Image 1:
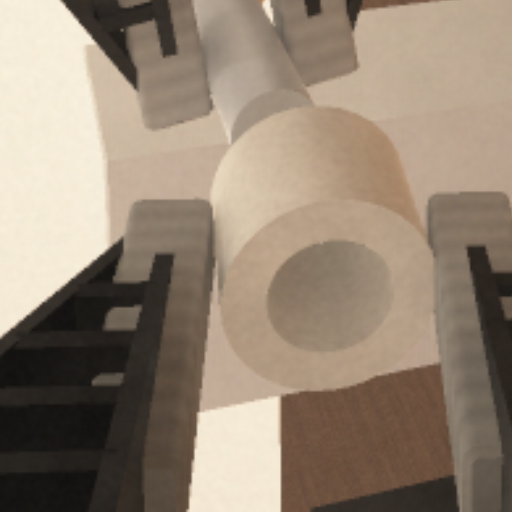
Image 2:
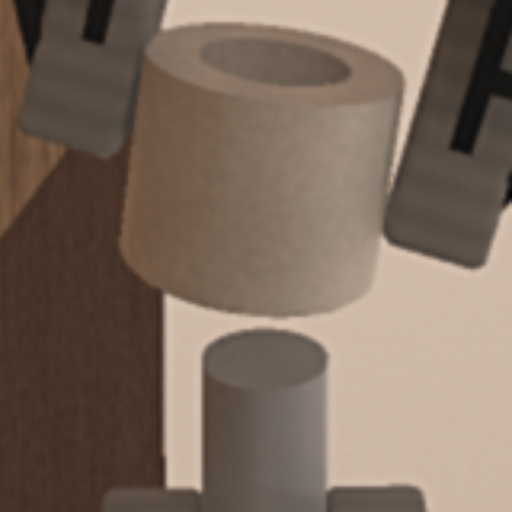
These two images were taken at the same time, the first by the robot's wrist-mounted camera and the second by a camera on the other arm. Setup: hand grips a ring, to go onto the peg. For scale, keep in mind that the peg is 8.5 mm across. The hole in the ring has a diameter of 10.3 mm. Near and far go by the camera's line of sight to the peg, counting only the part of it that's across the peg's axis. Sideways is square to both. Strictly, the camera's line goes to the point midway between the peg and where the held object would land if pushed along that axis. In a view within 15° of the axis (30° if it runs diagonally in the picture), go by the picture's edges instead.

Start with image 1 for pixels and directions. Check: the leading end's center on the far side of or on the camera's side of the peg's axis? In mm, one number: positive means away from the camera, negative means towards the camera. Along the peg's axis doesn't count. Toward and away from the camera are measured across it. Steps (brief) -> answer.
Image 1: leading end at (308, 191), peg at (276, 132)
Image 2: leading end at (247, 260), peg at (264, 358)
Let g be the gap along the axis, d the offset away from image 1's camera, and s the offset to the right in image 1
s ≈ 0.5 mm
In image 1 it looks 5.9 mm out along the axis: 0.54 g + 0.84 d = 5.9
In image 2 it looks 6.4 mm out along the axis: 0.89 g + 0.45 d - 0.1 s = 6.4
Solving: g = 5.5 mm, d = 3.5 mm
=> 3.5

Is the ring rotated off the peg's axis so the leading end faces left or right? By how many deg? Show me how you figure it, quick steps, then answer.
Leading end at (308, 191)
10 mm back along its center line: (323, 263)
If it were straight, that would be at (338, 258)
The difference has a component of 15.7 px left
At about 12.4 px/mm, that's 15.7 / 12.4 = 1.3 mm
Its tail end leans asin(1.3 / 10) = 7° that way, so its leading end points right
=> right, 7°
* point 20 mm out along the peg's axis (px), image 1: (333, 261)
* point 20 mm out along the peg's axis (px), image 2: (266, 70)
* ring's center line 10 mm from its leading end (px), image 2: (267, 120)
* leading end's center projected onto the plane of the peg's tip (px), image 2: (247, 334)
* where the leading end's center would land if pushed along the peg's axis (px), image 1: (293, 159)
